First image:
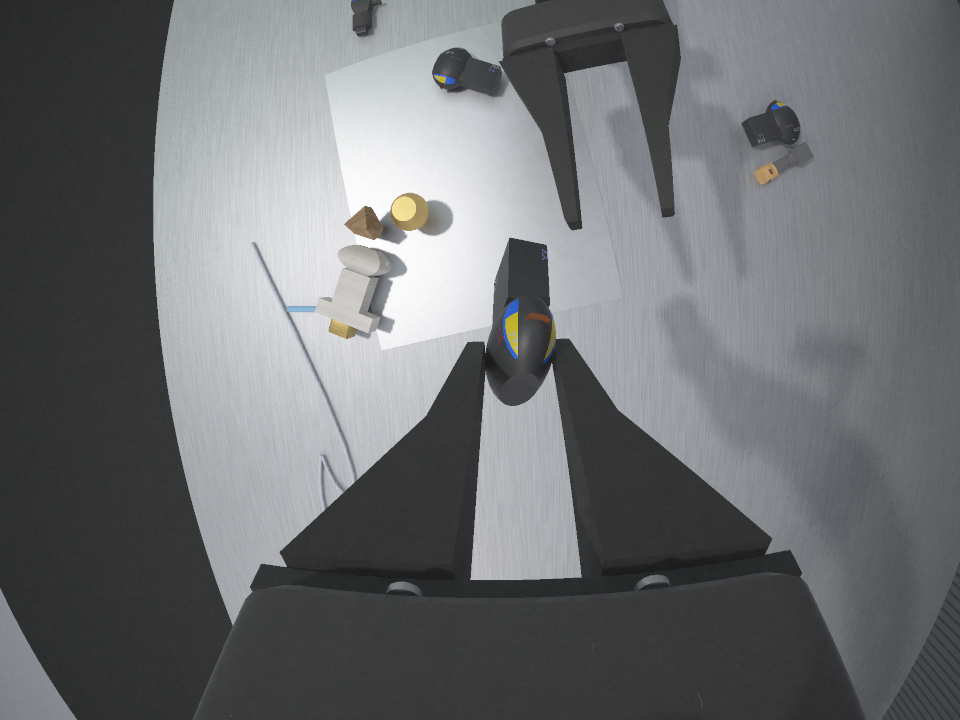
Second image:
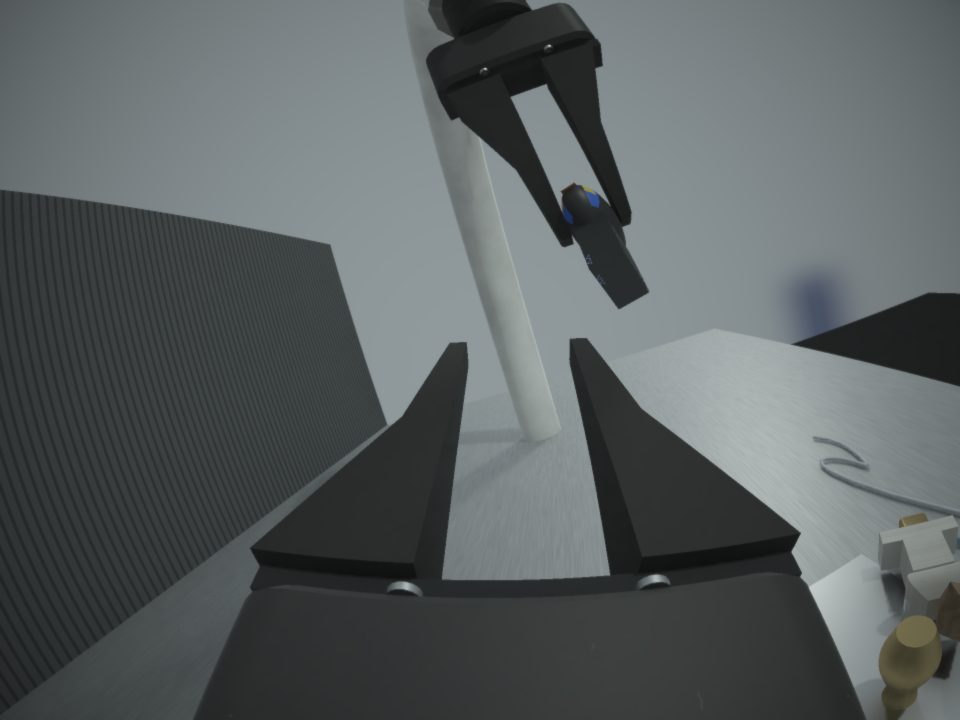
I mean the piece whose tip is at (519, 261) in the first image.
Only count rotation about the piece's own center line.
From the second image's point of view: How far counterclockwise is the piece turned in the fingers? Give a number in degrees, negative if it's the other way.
16.0
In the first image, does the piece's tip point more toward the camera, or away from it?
away
